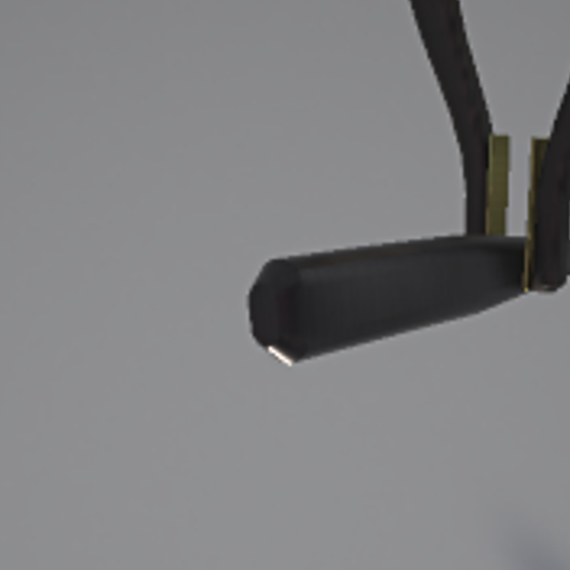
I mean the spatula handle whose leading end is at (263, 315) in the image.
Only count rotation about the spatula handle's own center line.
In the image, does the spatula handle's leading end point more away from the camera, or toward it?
Toward
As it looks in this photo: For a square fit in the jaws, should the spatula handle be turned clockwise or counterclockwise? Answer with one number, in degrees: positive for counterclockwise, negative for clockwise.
-8
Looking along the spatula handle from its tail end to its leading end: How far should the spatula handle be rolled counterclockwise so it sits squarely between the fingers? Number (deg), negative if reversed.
8
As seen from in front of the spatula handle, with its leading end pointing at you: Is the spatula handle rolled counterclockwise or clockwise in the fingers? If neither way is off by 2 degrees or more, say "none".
Counterclockwise
